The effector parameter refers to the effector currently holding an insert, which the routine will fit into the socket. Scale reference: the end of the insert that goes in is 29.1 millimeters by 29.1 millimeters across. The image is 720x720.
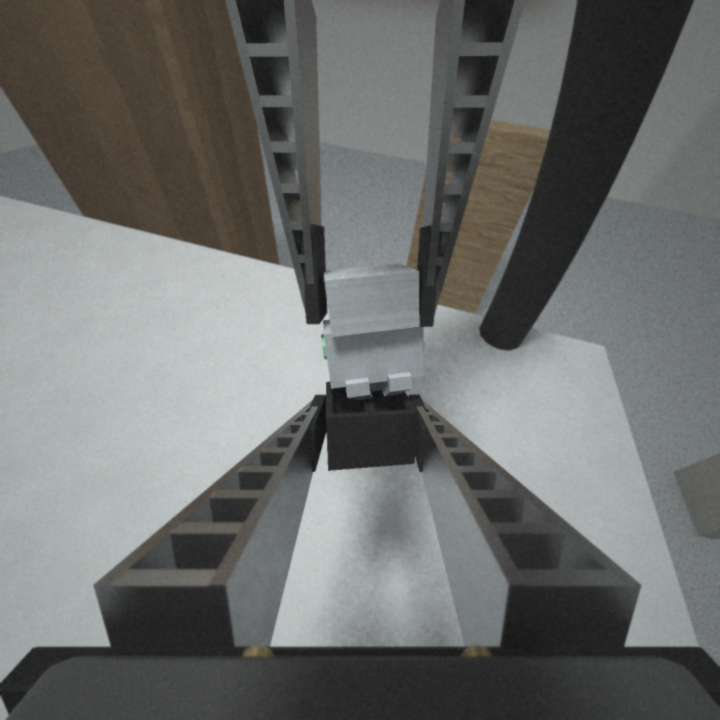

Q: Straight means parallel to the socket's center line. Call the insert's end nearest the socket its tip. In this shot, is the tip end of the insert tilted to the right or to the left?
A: It's tilted to the right.
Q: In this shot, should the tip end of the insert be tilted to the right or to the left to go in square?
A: It should be tilted to the left.
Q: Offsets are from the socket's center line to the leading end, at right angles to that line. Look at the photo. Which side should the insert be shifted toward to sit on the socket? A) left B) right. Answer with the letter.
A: A
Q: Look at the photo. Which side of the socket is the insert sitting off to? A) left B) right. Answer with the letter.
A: B
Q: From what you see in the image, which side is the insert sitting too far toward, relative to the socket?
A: The right
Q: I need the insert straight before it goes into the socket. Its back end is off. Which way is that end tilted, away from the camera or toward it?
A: Toward the camera.
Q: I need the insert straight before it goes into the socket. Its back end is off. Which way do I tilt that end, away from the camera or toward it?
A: Away from the camera.
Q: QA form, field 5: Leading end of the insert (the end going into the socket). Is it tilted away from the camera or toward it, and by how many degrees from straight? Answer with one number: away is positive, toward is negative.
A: 6°
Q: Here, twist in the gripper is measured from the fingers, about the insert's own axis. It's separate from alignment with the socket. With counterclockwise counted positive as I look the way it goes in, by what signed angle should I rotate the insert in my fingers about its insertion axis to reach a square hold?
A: -10°
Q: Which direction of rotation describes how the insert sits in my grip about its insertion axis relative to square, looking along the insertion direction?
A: Counterclockwise
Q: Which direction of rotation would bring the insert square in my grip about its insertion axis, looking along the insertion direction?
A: Clockwise
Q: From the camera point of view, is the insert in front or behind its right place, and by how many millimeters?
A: Behind, 2 mm
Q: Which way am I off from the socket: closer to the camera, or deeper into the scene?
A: Deeper into the scene.
